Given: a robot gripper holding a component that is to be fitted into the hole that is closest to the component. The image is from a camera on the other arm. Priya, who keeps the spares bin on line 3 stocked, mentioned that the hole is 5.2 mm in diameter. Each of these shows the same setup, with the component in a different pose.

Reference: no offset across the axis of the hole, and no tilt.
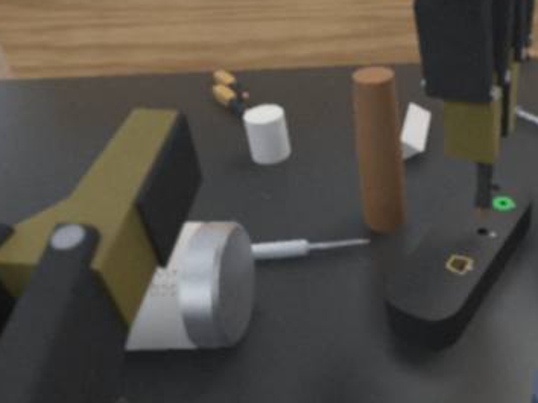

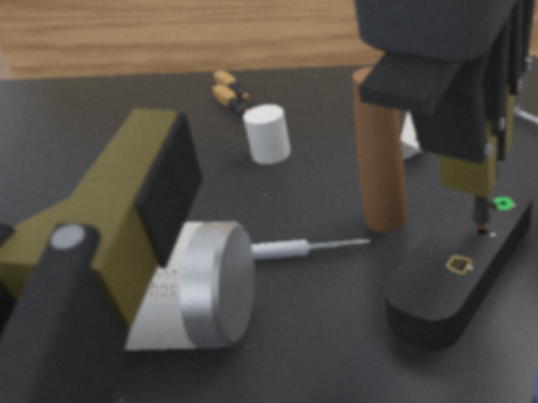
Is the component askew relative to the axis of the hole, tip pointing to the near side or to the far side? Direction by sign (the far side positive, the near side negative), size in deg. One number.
+12
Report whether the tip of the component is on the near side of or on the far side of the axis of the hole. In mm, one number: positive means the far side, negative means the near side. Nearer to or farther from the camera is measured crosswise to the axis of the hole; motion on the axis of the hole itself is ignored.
+1.2
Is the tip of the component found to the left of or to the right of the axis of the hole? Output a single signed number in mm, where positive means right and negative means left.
-0.7
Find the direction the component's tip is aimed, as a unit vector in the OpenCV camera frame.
[0.10, 0.74, 0.67]

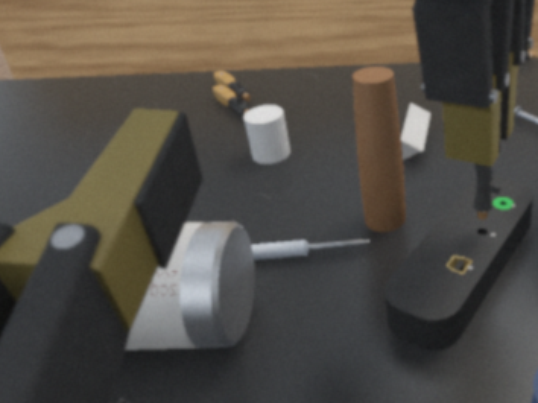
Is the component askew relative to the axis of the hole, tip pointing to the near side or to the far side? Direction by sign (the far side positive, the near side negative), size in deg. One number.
0
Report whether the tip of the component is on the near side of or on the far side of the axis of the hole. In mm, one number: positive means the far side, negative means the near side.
0.0
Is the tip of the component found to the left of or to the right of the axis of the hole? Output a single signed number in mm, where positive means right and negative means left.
-0.2
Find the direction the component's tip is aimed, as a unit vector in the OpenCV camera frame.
[0.06, 0.86, 0.51]

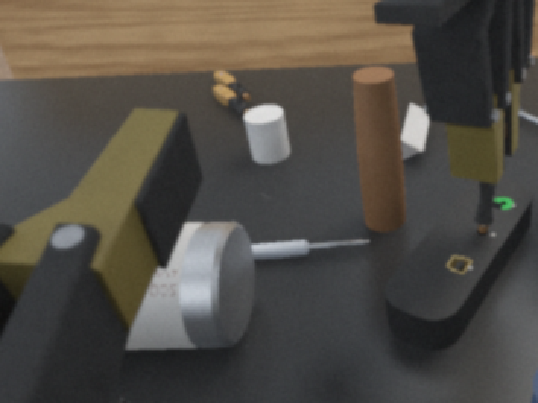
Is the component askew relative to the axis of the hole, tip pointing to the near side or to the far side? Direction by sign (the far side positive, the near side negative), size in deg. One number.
+2
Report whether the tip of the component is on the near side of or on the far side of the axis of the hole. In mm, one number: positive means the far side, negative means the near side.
+0.2
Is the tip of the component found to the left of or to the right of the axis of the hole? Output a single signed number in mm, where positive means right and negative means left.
+0.2
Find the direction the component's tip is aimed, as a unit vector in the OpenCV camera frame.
[0.02, 0.84, 0.55]

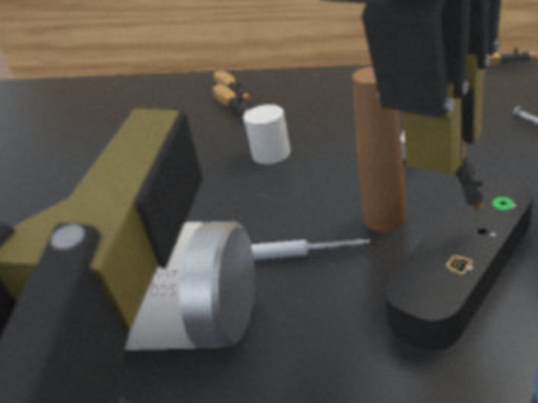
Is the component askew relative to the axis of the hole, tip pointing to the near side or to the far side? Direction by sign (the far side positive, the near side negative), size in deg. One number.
+11
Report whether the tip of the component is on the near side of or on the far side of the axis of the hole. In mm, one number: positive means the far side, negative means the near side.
+2.6
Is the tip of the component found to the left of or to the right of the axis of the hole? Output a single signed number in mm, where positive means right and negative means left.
-2.1
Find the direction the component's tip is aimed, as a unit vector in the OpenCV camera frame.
[0.38, 0.72, 0.58]

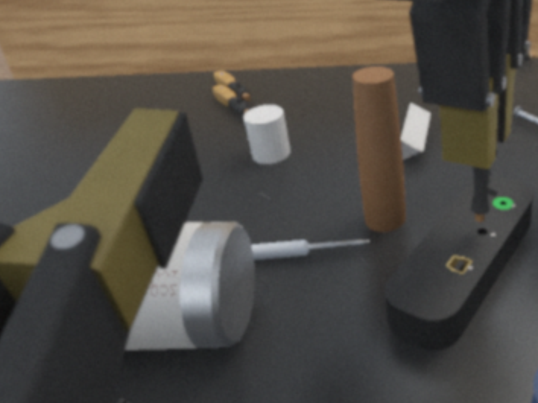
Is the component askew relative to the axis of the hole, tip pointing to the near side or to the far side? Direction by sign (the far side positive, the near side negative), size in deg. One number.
0
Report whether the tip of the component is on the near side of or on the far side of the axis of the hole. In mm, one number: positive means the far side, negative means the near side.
-0.2
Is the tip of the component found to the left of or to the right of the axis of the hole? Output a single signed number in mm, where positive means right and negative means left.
-1.3
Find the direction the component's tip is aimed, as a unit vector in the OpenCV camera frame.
[0.06, 0.86, 0.51]

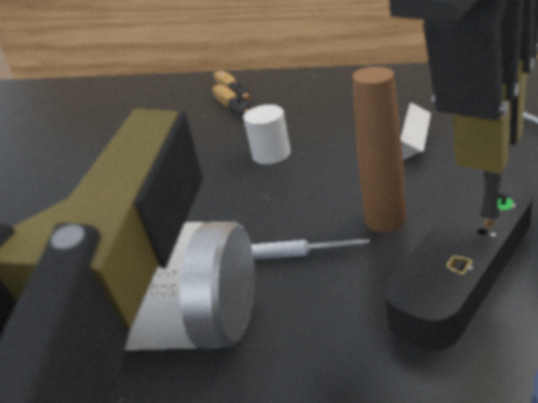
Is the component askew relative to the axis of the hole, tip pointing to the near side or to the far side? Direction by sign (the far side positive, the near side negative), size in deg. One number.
-3
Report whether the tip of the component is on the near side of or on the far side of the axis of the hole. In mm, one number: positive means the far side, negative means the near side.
-0.8
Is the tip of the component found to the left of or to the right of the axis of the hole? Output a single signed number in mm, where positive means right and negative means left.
+3.1
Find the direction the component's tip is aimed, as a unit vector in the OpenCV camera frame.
[0.04, 0.88, 0.47]

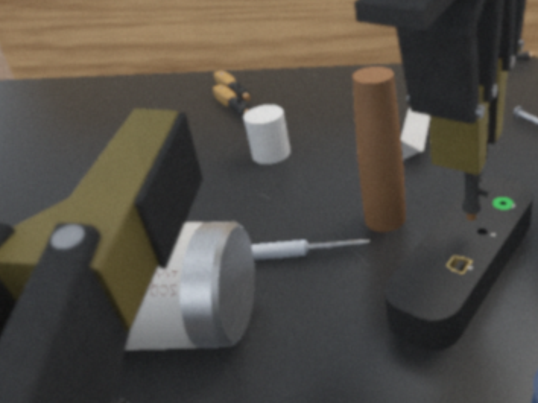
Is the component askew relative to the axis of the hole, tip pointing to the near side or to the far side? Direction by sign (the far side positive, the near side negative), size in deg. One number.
+4
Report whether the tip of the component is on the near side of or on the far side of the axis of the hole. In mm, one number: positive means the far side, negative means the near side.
-2.5
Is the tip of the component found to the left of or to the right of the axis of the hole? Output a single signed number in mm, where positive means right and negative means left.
-5.1
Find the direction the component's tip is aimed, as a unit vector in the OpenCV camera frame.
[0.07, 0.82, 0.57]
